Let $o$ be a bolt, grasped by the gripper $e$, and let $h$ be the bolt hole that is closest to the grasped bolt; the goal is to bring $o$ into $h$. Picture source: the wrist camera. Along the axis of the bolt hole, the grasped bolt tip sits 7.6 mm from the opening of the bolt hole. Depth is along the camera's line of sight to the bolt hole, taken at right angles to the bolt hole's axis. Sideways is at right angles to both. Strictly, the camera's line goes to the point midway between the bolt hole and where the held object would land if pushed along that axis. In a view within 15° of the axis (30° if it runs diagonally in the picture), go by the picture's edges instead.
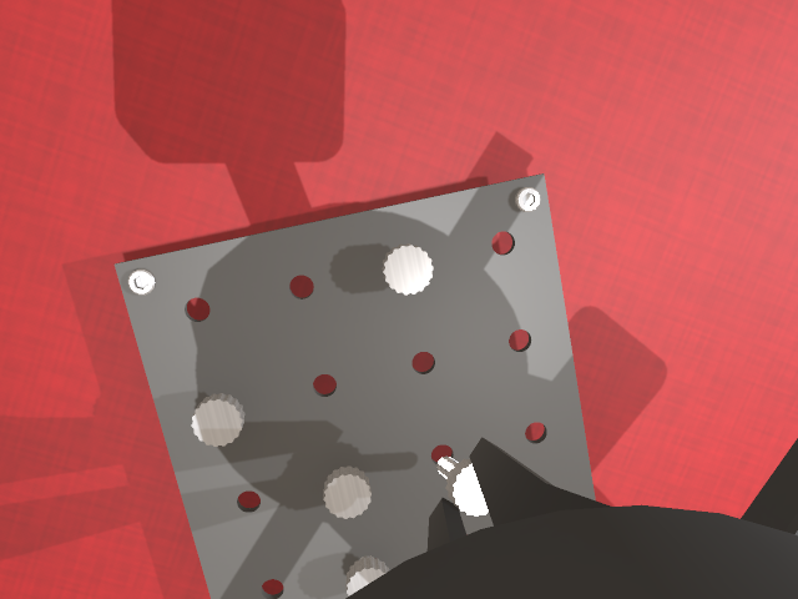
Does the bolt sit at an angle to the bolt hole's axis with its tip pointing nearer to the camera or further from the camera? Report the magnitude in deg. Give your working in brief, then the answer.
Tip at (445, 465)
20 mm back along its center line: (473, 485)
If it were straight, that would be at (461, 502)
The difference has a component of 9.5 px nearer to the camera
At about 4.04 px/mm, that's 9.5 / 4.04 = 2.4 mm
Its back end leans asin(2.4 / 20) = 7° that way, so its tip points further from the camera
=> Further, 7°
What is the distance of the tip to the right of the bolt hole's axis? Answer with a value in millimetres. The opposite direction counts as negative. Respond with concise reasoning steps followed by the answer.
Tip at (445, 465), bolt hole at (442, 455)
Gap along the axis ≈ 7.6 mm
Pushed straight in, it lands at (440, 453)
Its miss has a component of 0.9 px to the left
Scale that way ≈ 3.72 px/mm
Offset = 0.9 / 3.72 = 0.2 mm
=> -0.2
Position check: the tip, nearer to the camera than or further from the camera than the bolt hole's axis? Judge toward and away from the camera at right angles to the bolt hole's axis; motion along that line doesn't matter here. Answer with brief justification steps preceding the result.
Tip at (445, 465), bolt hole at (442, 455)
Gap along the axis ≈ 7.6 mm
Pushed straight in, it lands at (440, 453)
Its miss has a component of 2.1 px nearer to the camera
Scale that way ≈ 3.47 px/mm
Offset = 2.1 / 3.47 = 0.6 mm
=> Nearer
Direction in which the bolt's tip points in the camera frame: [-0.24, 0.02, 0.97]
